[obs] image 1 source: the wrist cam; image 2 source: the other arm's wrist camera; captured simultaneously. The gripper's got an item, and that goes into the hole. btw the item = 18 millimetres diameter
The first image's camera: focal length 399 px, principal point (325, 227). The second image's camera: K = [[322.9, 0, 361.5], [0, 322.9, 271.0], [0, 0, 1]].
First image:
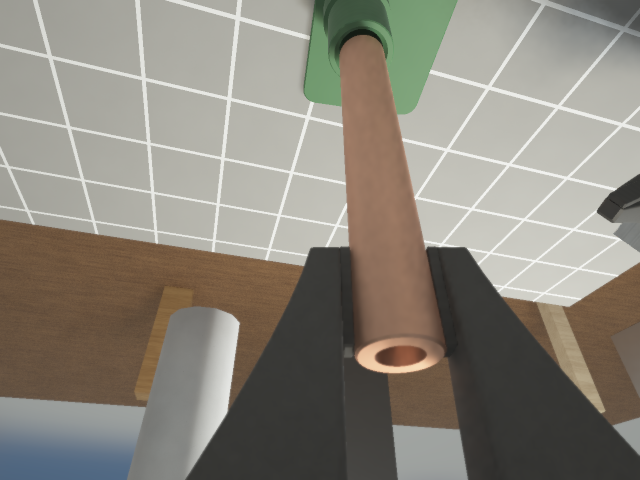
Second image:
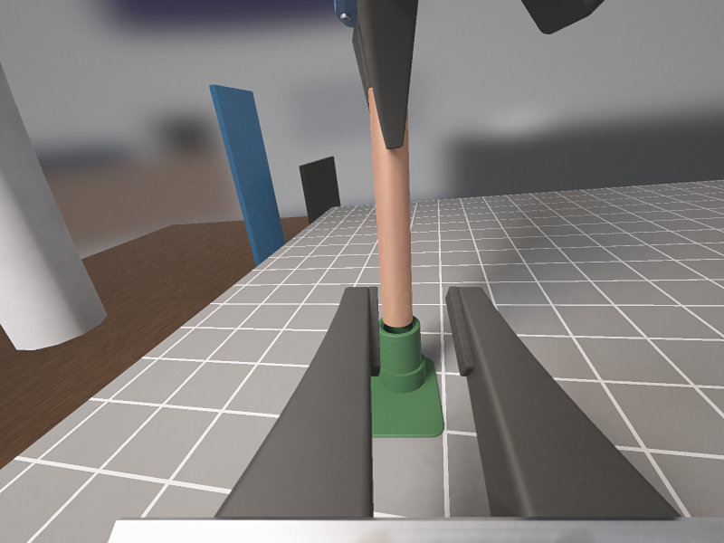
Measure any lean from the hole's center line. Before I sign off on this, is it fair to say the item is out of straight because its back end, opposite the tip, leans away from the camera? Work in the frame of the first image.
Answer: No
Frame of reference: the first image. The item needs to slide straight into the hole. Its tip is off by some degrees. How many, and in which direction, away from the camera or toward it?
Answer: 2 degrees, away from the camera.
